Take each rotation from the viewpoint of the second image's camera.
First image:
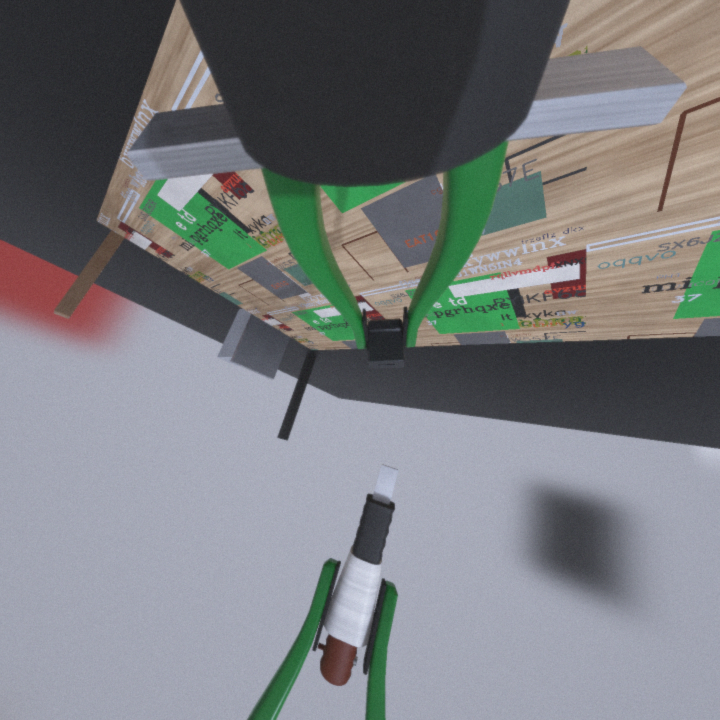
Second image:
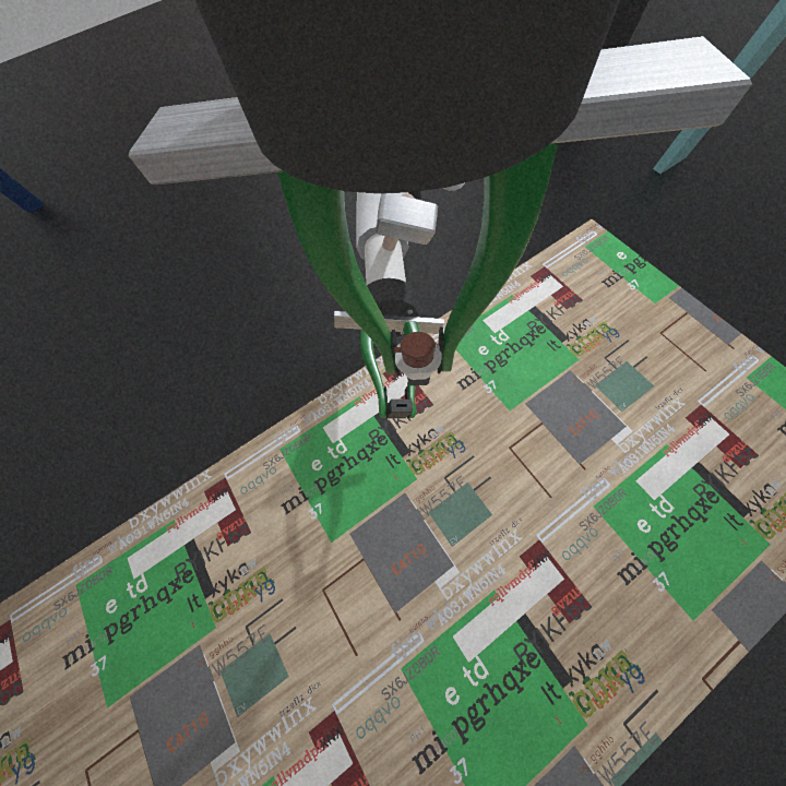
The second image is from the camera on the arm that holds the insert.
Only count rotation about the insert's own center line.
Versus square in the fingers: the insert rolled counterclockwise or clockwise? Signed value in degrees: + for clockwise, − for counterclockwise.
0

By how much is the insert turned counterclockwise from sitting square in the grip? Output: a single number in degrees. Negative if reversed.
0
